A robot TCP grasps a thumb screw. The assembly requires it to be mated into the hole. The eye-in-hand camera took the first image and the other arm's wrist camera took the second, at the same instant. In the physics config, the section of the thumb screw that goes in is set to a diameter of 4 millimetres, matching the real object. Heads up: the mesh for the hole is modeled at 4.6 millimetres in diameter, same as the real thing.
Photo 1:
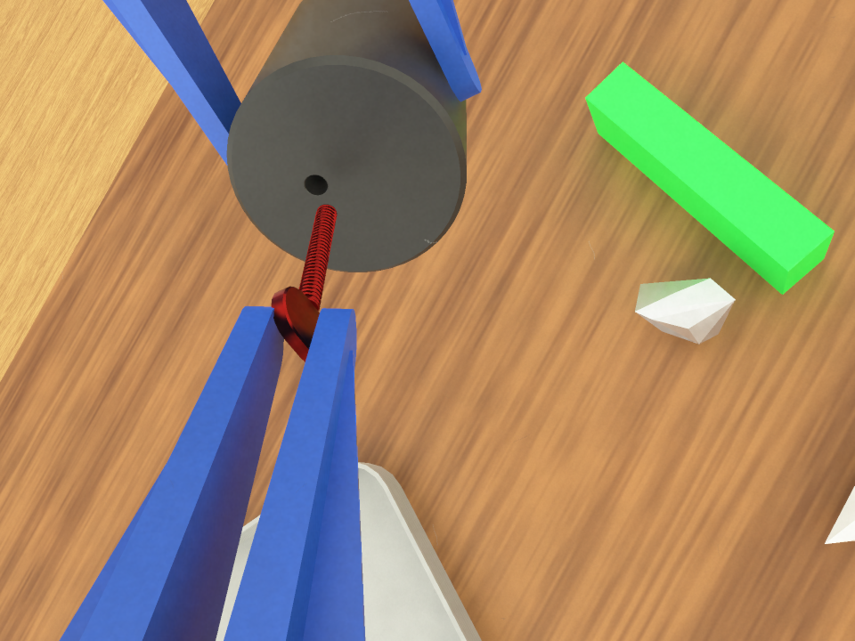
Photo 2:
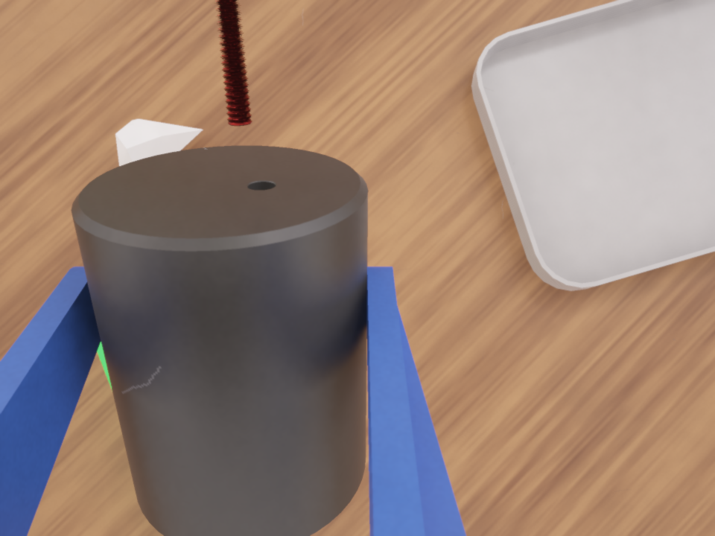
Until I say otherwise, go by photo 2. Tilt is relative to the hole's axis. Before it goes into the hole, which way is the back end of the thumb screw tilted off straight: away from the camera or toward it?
The back end is tilted 2° away from the camera.
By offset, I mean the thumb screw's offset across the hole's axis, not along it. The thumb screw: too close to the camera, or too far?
Too far
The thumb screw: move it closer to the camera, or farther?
Closer
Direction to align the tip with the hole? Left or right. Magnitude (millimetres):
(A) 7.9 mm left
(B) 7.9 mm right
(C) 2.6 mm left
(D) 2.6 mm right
D
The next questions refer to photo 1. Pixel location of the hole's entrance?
(316, 185)
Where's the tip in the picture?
(326, 212)
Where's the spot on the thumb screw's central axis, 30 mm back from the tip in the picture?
(306, 313)
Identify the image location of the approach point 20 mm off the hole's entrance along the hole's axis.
(298, 240)
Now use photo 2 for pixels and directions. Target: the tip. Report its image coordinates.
(240, 123)
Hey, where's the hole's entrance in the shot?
(261, 185)
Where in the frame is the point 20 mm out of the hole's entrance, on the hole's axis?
(252, 58)
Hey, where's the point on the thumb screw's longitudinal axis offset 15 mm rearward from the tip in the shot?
(229, 23)
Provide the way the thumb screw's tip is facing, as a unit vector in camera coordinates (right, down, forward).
[0.02, 0.90, 0.43]
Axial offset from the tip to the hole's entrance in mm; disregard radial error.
9.7 mm
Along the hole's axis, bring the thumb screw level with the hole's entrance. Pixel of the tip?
(245, 181)
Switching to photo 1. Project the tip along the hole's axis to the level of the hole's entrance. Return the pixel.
(333, 187)
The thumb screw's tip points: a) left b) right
a
